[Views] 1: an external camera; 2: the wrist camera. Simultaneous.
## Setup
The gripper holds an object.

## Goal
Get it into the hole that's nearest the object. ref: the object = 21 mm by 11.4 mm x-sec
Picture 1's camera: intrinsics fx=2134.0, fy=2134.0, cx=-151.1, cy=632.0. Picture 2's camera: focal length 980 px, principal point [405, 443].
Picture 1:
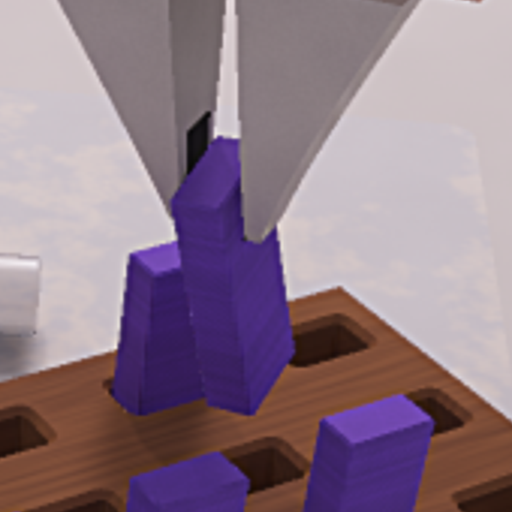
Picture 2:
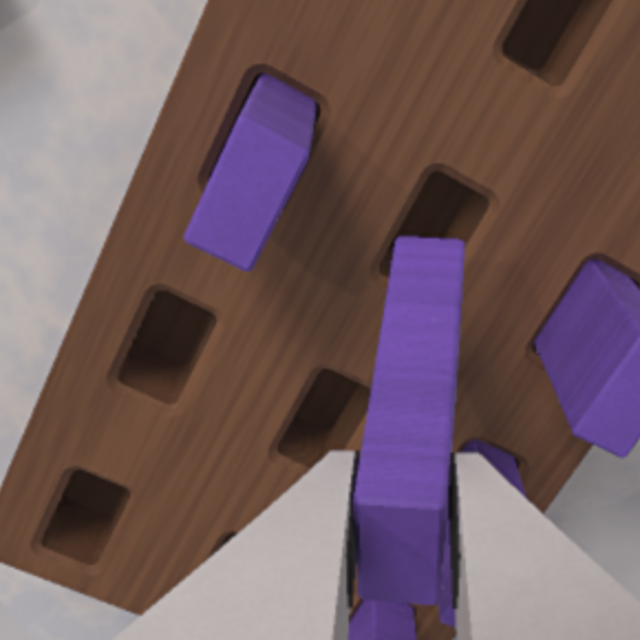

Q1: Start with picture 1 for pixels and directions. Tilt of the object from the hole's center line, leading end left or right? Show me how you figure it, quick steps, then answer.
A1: Leading end at [251, 380]
50 mm back along its center line: [222, 202]
If it were straight, that would be at [285, 172]
The difference has a component of 56.3 px left
At about 5.07 px/mm, that's 56.3 / 5.07 = 11.1 mm
Its back end leans asin(11.1 / 50) = 13° that way, so its leading end points right
Final answer: right

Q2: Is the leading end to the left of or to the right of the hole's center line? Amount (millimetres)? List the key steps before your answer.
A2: Leading end at [251, 380], hole at [250, 467]
Gap along the axis ≈ 23.3 mm
Pushed straight in, it lands at [236, 467]
Its miss has a component of 13.9 px left
Scale that way ≈ 4.54 px/mm
Offset = 13.9 / 4.54 = 3.1 mm
Final answer: left, 3.1 mm

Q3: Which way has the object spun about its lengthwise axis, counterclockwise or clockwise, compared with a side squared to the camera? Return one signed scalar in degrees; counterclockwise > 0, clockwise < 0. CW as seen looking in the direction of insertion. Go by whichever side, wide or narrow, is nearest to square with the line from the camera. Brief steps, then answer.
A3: Across its leading end, its midline runs from [230, 374] to [271, 385]
Square to the camera, that would run from [228, 384] to [274, 375]
So it's rolled about 33° clockwise
Final answer: -33

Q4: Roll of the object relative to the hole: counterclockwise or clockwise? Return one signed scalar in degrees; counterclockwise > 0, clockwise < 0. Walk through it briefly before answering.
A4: Across its leading end, its midline runs from [230, 374] to [271, 385]
Matched to the hole, that would run from [237, 368] to [264, 392]
So it's rolled about 29° counterclockwise
Final answer: 29

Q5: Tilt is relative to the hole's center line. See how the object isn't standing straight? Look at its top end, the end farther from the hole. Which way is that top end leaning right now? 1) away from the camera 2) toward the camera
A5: 2

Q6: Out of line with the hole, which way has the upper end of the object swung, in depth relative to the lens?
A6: Toward the lens

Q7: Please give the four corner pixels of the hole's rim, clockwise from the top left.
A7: [191, 465], [275, 439], [309, 469], [225, 496]

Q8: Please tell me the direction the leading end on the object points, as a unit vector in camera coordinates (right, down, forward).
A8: [0.25, 0.62, 0.74]

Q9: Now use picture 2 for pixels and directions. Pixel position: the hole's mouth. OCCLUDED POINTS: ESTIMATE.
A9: [434, 239]

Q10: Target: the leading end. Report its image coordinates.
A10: [429, 288]

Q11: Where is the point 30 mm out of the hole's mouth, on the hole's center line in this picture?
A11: [448, 293]

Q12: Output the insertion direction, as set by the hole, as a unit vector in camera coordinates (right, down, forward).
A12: [-0.05, -0.48, 0.88]

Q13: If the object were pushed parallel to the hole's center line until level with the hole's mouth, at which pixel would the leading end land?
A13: [420, 247]
